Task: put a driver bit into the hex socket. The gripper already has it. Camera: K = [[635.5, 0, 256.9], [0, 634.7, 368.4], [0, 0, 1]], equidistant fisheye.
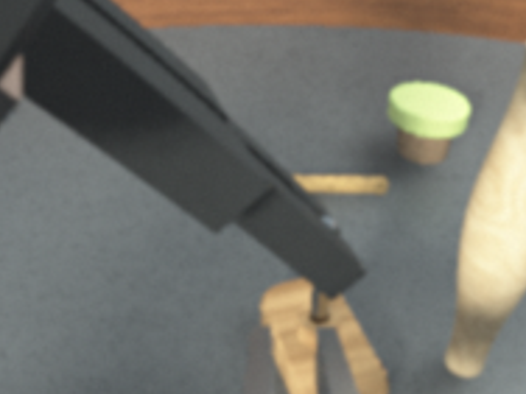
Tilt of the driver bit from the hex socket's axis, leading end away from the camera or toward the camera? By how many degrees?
Unclear from this view: somewhere between 8.0 deg toward and 31.0 deg away. A closer look or another angle would help.
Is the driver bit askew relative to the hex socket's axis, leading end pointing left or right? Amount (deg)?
Can't tell exactly from this view: somewhere between 15.0 deg left and 13.0 deg right. I'd look again from closer, or from another side.
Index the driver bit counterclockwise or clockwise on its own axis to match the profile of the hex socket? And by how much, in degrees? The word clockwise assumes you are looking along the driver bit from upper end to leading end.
Unclear from this view: probably between 37.0 deg clockwise and 9.0 deg counterclockwise. A closer look or another angle would help.
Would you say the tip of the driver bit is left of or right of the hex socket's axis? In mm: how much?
0 mm
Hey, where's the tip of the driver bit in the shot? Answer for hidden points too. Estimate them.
(319, 312)
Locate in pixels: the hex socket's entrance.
(319, 316)
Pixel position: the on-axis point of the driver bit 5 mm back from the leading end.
(320, 302)
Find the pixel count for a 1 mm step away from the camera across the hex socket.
2.1
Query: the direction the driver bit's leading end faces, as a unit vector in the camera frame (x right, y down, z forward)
[0.02, 0.63, 0.78]
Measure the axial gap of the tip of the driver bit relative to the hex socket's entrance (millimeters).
2
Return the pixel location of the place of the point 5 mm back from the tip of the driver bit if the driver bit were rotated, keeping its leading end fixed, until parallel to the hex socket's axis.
(320, 302)
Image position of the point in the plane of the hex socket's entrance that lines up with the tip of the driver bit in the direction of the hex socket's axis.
(319, 316)
